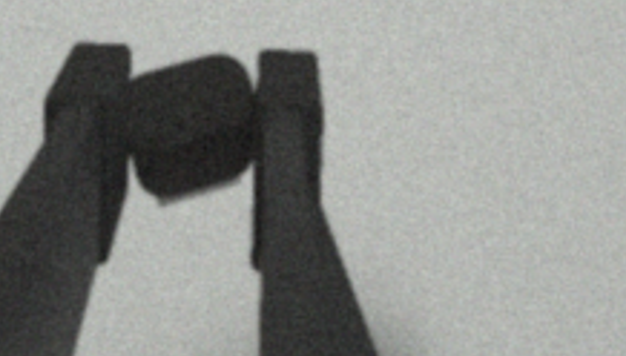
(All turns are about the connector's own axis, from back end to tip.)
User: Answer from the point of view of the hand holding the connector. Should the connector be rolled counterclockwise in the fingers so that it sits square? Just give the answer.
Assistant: No

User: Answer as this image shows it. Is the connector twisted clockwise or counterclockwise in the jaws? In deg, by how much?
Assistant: Counterclockwise, 19°

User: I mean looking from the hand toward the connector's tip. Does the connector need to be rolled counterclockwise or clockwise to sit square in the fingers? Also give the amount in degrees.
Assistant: Clockwise, 19°

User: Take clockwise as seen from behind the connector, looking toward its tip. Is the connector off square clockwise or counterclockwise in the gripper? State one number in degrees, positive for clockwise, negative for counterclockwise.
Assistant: -19
